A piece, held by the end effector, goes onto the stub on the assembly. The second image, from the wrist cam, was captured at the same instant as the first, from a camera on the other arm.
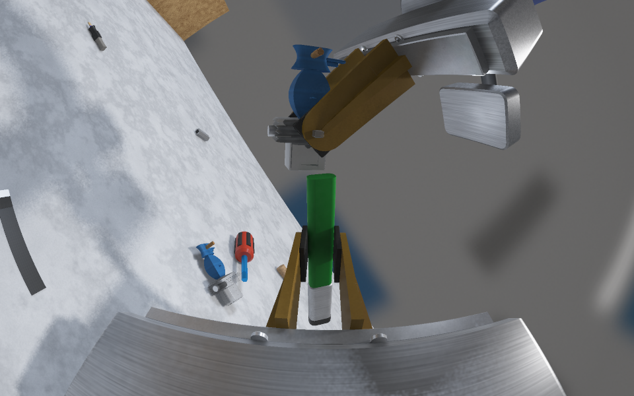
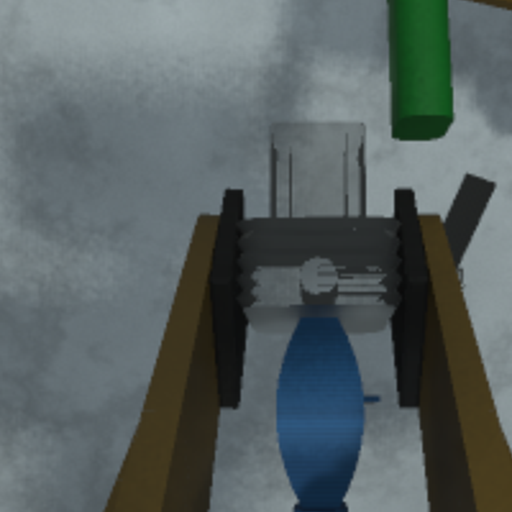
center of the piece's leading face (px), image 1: (304, 167)
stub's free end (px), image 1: (321, 176)
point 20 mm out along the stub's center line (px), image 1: (321, 132)
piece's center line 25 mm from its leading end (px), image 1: (307, 117)
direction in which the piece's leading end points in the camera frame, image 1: [-0.08, 0.92, 0.38]
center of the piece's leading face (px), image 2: (317, 143)
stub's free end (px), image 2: (421, 128)
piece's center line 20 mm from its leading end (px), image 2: (318, 288)
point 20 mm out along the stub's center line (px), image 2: (426, 279)
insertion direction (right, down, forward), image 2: [0.00, -0.94, 0.34]
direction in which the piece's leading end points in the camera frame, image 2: [-0.01, -0.91, 0.41]
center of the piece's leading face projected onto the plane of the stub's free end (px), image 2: (317, 137)
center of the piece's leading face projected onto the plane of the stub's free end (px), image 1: (304, 169)
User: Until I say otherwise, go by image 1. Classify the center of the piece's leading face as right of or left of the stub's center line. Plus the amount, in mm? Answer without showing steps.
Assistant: 8 mm left
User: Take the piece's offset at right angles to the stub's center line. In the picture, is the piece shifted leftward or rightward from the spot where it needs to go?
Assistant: It's shifted leftward.
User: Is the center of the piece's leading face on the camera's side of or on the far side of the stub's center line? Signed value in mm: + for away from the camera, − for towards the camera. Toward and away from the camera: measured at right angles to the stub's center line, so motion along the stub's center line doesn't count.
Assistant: 12
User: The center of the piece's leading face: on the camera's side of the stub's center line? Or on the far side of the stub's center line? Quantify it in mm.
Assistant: 12 mm to the far side
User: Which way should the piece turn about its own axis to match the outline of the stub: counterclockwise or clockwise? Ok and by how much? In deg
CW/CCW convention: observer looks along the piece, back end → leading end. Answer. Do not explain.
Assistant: 2 degrees clockwise
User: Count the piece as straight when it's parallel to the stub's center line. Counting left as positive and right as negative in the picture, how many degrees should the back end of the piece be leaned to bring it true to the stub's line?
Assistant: 4°
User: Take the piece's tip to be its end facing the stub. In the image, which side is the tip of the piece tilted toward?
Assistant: Left
